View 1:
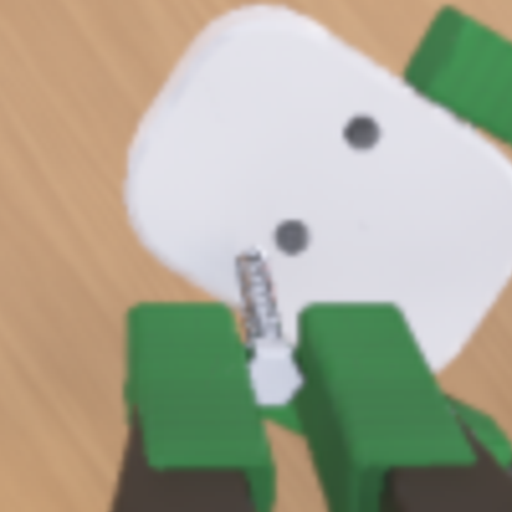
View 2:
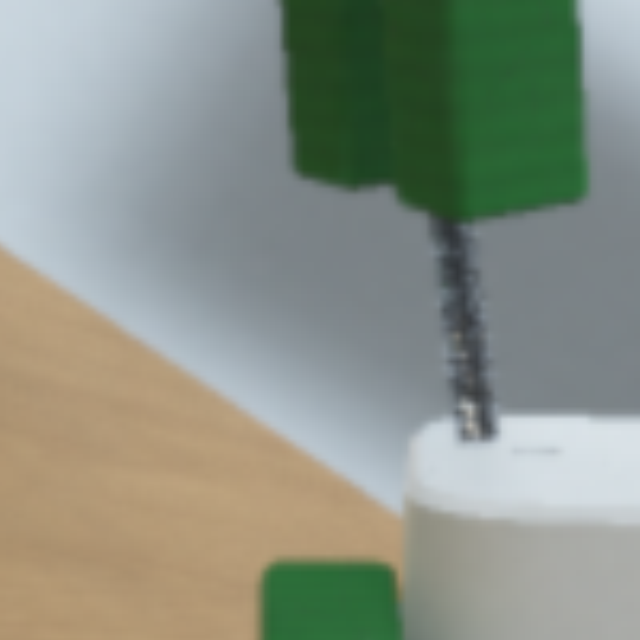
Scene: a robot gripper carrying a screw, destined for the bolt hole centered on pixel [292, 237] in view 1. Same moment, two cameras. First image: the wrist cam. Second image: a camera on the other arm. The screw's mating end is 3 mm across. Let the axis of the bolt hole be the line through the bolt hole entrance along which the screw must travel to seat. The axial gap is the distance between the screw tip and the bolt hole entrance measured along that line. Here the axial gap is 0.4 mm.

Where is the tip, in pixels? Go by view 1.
(251, 261)

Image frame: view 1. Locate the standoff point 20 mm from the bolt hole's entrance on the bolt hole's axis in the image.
(308, 288)

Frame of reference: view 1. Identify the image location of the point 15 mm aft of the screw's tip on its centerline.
(264, 337)

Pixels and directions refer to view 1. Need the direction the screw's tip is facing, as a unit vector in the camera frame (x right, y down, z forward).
[-0.07, -0.42, 0.91]

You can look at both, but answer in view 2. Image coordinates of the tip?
(479, 439)

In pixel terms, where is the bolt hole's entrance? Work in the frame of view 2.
(537, 451)

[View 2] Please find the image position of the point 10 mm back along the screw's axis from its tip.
(459, 288)

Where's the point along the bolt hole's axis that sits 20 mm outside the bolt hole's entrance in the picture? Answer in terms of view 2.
(547, 134)

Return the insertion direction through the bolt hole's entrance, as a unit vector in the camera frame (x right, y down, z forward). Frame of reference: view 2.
[-0.03, 0.98, 0.21]

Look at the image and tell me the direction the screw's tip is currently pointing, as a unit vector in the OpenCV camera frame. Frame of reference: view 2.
[0.12, 0.93, 0.34]

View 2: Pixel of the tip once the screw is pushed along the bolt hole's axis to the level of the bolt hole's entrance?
(479, 445)

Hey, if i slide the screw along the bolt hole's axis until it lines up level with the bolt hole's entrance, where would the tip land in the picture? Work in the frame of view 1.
(251, 261)

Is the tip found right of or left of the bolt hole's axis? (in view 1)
left

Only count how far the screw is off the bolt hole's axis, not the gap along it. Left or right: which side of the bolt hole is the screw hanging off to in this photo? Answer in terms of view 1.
left

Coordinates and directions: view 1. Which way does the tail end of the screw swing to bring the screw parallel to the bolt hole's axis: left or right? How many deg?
2° left

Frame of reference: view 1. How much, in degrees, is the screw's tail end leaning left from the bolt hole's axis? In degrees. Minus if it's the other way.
-2

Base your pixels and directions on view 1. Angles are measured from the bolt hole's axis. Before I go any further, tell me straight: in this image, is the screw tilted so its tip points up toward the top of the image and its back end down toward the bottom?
Yes

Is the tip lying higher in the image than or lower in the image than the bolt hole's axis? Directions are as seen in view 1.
lower

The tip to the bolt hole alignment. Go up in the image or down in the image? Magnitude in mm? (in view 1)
2.1 mm up

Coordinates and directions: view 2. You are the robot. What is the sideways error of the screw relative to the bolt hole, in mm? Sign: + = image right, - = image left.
-3.7 mm

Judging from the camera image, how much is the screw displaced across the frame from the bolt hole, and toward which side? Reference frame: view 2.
3.7 mm toward the left

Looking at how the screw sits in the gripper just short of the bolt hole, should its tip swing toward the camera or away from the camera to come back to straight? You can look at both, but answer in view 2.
Its tip should swing 8° toward the camera.
